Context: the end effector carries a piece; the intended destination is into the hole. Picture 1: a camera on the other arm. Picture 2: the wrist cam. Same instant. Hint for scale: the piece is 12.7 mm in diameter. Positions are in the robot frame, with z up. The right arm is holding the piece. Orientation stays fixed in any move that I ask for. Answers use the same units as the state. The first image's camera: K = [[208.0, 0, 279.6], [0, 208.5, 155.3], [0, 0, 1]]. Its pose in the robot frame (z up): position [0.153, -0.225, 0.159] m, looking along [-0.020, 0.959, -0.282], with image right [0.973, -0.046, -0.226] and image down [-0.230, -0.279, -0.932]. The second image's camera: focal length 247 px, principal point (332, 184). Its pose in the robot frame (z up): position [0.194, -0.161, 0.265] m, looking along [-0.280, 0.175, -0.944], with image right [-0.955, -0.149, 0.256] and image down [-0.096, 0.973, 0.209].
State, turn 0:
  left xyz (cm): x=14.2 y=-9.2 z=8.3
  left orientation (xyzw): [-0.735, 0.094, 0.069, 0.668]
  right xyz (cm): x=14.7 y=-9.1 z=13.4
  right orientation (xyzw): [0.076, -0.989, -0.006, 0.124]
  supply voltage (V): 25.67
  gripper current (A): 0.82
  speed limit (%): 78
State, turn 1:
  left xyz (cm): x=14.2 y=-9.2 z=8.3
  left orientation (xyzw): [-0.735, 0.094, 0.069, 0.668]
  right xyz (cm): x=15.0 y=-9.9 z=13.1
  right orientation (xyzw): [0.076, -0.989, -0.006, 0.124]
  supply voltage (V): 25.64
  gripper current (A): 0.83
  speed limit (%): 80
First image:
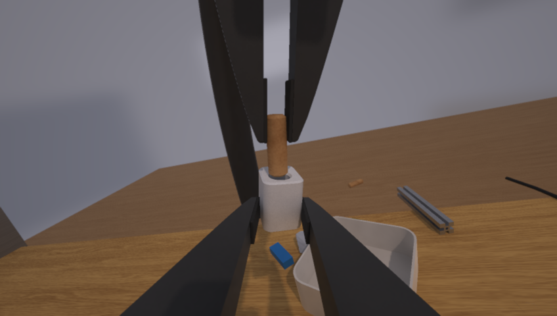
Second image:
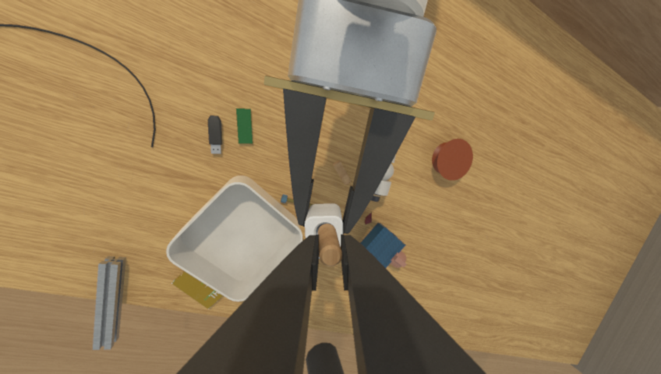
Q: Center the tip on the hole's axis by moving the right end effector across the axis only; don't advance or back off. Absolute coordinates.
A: x=15.1 y=-9.7 z=13.1
